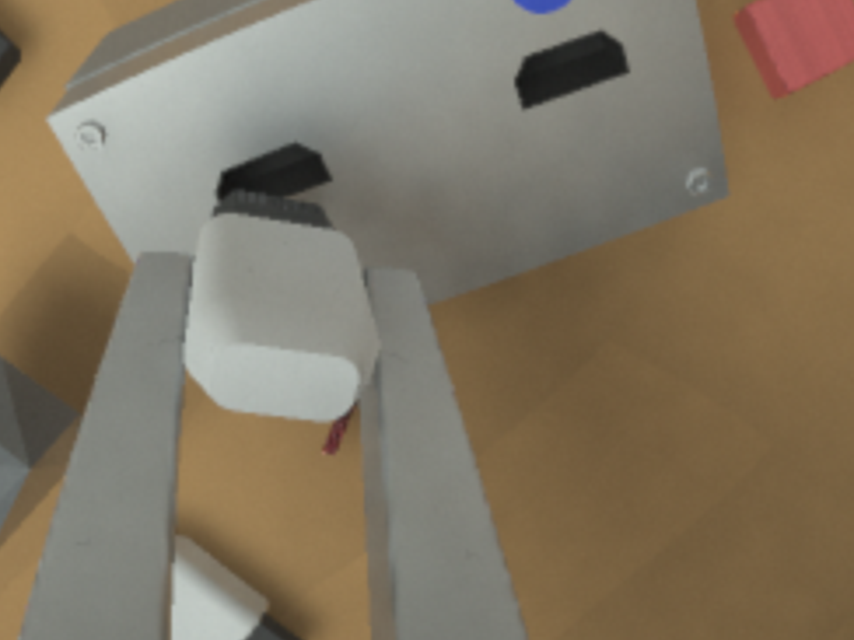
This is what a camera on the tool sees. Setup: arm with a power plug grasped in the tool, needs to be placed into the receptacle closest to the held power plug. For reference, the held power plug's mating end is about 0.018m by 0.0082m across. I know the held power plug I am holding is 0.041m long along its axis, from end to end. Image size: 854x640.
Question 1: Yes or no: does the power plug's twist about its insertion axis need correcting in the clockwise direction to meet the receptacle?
No

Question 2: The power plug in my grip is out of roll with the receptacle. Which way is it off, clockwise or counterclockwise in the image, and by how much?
Clockwise, by 35°.

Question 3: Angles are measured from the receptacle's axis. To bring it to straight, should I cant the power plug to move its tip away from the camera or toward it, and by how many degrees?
Tip toward the camera, 6°

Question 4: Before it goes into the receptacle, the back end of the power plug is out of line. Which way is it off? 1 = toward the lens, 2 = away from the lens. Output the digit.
1

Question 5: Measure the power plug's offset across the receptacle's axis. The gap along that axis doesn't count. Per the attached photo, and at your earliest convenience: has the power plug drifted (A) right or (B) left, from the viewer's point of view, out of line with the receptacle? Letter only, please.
A

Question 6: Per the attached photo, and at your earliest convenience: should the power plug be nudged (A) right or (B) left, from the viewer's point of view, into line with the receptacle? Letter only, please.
B

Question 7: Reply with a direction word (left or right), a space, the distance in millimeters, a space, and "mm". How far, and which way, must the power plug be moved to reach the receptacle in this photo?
left 1.2 mm

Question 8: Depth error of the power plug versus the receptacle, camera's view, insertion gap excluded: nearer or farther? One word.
farther

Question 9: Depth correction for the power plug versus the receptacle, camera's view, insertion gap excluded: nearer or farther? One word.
nearer

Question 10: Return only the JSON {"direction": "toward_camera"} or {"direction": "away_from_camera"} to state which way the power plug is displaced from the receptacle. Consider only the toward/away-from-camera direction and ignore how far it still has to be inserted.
{"direction": "away_from_camera"}

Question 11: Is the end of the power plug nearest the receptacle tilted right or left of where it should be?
left

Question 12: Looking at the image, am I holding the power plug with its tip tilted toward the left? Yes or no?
Yes

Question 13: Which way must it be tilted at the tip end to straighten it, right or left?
right
